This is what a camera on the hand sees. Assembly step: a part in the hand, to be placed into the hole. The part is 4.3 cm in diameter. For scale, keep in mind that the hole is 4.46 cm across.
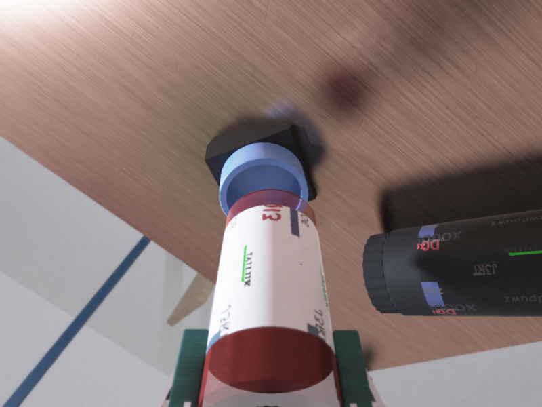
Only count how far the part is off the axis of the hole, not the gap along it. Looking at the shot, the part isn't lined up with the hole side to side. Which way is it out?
Right
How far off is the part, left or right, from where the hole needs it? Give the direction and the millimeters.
2 mm right
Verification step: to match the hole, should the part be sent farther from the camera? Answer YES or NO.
YES
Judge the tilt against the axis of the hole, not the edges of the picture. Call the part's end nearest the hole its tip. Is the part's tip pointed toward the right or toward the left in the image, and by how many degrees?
Toward the right, 4°
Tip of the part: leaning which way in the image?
Right
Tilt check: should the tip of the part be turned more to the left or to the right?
left
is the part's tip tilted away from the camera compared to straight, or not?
no
